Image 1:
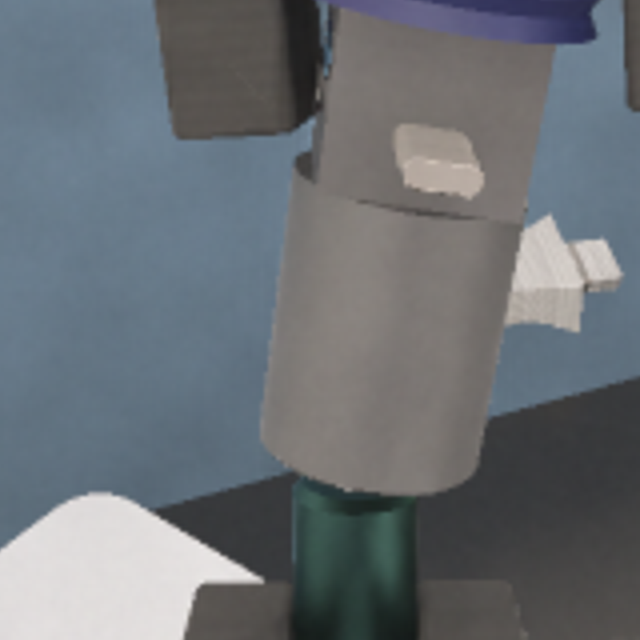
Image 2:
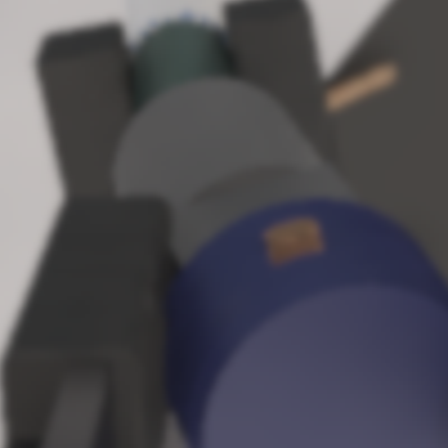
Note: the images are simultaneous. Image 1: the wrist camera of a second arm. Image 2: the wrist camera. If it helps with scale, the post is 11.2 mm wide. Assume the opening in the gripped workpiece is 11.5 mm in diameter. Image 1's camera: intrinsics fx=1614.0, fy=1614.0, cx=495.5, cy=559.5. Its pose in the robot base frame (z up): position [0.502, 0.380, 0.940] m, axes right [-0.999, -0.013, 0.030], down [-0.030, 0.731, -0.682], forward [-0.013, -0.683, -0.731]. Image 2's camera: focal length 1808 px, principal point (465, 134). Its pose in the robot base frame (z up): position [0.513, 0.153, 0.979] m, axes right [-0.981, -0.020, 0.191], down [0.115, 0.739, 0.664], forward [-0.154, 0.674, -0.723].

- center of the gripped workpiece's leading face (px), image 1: (368, 447)
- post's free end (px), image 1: (355, 480)
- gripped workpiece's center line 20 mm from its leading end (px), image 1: (405, 222)
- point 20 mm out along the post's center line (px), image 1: (354, 255)
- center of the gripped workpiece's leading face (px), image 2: (208, 165)
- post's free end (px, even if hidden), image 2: (192, 140)
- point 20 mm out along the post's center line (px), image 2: (201, 212)
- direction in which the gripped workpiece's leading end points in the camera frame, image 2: [-0.33, -0.36, 0.87]
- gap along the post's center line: 4 mm
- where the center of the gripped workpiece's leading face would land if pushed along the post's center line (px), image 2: (206, 153)
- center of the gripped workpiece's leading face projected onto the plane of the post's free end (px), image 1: (368, 487)

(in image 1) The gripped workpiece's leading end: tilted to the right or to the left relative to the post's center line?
left

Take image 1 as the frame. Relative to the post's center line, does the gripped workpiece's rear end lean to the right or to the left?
right

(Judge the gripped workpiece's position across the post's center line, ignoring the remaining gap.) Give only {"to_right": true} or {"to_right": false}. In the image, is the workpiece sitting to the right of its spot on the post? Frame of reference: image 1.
{"to_right": true}

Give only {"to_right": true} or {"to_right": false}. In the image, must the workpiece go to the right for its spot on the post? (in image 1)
{"to_right": false}

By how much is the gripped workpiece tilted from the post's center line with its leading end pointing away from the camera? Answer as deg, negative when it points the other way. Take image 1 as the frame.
4

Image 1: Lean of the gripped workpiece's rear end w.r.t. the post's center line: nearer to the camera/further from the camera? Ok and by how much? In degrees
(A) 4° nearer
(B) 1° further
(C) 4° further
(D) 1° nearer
A

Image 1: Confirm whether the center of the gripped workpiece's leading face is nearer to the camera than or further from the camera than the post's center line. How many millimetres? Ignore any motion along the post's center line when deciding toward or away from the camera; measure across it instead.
nearer, 2 mm

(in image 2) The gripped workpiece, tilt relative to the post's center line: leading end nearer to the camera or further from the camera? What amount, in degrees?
nearer, 3°
